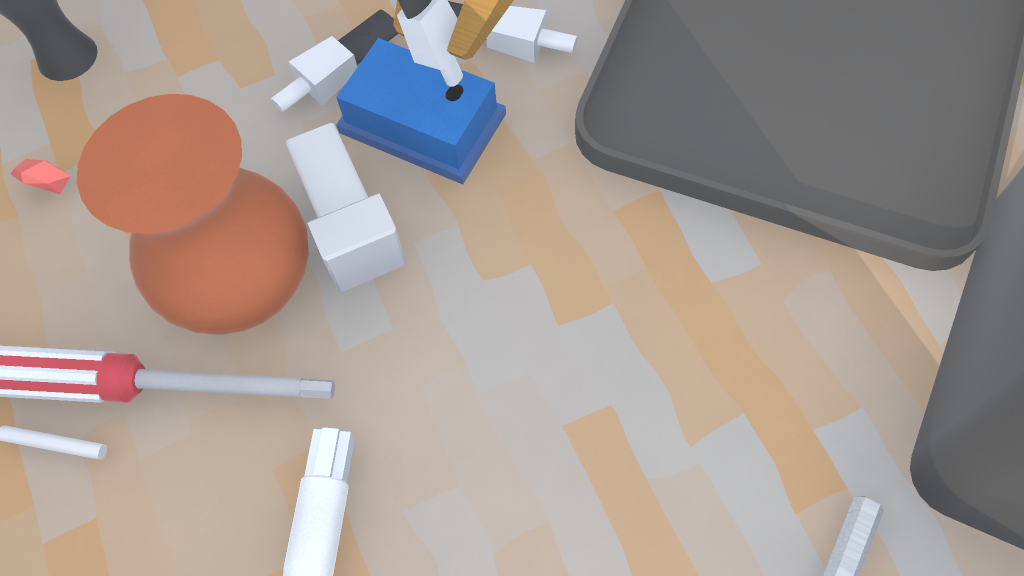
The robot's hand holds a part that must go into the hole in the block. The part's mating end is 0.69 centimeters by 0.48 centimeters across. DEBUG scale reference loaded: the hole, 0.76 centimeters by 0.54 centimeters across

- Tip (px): (454, 79)
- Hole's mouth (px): (454, 92)
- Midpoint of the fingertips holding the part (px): (430, 45)
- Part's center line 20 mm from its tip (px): (434, 35)
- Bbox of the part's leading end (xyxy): [446, 72, 463, 86]
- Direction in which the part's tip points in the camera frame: [0.28, 0.54, 0.79]
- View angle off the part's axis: 51°
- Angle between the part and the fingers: 64°
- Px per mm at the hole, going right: 2.9

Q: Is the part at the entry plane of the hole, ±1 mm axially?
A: No
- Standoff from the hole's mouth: 6 mm
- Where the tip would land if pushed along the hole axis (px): (456, 90)

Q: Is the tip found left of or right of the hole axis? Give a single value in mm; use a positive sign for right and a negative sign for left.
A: 1

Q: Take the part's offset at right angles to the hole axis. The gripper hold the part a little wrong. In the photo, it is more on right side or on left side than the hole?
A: Right side

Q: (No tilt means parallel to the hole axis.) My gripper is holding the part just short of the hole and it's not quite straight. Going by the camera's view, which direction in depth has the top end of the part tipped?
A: Away from the camera

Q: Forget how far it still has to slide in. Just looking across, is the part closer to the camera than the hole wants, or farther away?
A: farther away

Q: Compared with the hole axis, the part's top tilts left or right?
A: Left

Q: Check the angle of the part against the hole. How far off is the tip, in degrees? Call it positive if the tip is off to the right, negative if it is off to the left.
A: +13°

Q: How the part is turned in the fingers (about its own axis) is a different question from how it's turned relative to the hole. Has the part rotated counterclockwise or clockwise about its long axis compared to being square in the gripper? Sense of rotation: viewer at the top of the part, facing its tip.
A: Clockwise
